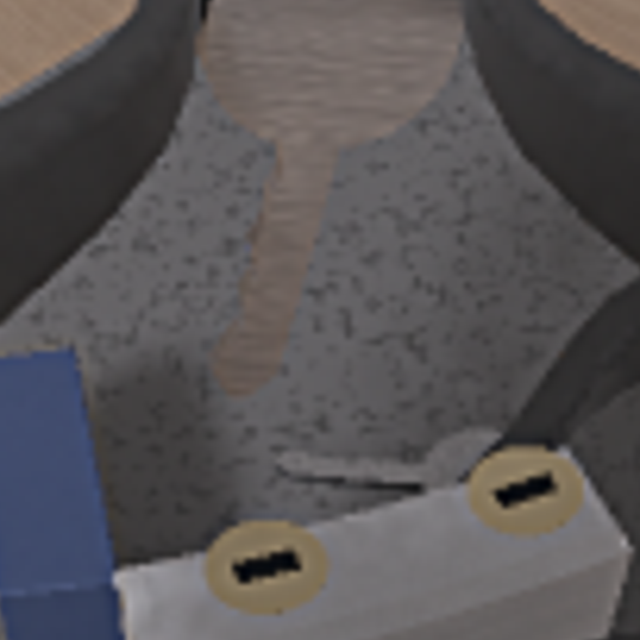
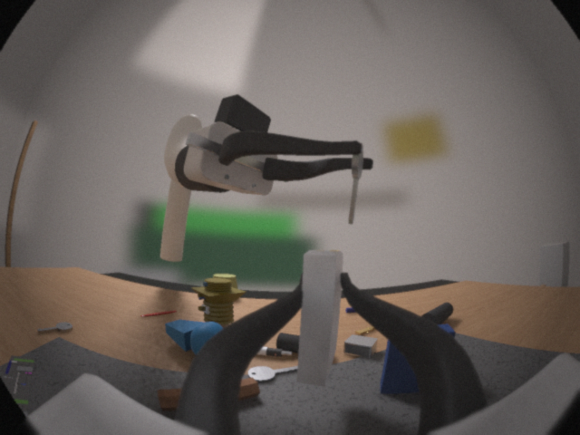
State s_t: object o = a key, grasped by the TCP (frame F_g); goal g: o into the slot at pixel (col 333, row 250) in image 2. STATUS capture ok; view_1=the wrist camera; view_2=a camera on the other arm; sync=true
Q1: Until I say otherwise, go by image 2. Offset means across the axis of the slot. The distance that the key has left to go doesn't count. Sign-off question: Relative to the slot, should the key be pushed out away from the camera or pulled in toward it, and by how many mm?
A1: Out away from the camera, 1 mm
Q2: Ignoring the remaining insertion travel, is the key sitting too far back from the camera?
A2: No.
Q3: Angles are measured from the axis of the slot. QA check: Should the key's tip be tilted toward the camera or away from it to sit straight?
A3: The tip should be tilted 17° toward the camera.
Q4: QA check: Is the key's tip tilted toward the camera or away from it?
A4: The tip is tilted 17° away from the camera.
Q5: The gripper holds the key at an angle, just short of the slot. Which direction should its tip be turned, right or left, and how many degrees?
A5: Right, 7 degrees
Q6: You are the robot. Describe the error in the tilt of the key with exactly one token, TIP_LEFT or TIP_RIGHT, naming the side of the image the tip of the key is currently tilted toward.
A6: TIP_LEFT
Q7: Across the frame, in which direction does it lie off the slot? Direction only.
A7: right
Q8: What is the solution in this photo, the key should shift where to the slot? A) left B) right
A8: A
